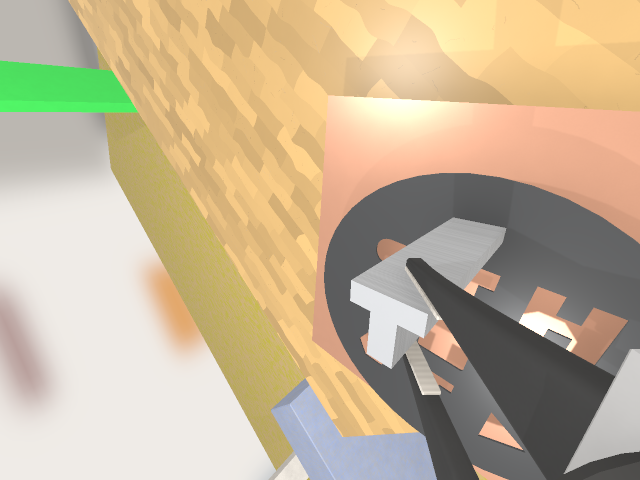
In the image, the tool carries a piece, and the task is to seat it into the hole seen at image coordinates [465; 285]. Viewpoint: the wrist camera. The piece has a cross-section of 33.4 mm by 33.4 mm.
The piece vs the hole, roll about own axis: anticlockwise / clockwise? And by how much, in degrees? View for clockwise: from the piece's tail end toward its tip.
Anticlockwise, 6°
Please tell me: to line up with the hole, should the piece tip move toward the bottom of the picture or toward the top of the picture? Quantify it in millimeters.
Down, 37.0 mm
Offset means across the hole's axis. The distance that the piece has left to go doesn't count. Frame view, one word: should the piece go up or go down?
down
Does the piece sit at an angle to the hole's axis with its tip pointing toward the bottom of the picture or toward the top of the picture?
Down
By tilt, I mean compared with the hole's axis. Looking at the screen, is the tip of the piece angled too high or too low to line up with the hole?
Too low
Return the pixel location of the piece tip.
[473, 244]
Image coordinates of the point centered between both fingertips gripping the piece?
[407, 300]
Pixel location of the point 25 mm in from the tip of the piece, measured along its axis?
[461, 255]
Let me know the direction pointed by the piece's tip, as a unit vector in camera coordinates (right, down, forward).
[0.69, -0.26, 0.67]
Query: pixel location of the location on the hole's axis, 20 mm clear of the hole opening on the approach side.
[456, 297]
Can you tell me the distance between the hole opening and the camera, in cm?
24.6 cm
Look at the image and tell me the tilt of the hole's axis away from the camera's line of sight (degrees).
31°
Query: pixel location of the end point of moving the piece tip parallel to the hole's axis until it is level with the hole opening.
[475, 242]
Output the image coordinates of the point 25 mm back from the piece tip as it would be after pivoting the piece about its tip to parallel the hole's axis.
[462, 256]
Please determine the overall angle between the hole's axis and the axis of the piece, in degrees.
2°
